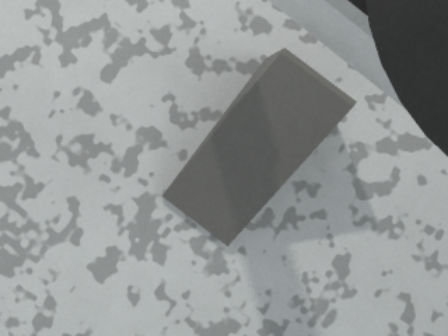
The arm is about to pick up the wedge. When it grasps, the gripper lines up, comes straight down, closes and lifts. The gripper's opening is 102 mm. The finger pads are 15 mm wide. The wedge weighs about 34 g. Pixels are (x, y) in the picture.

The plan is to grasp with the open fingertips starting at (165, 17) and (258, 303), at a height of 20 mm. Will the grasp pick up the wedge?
No
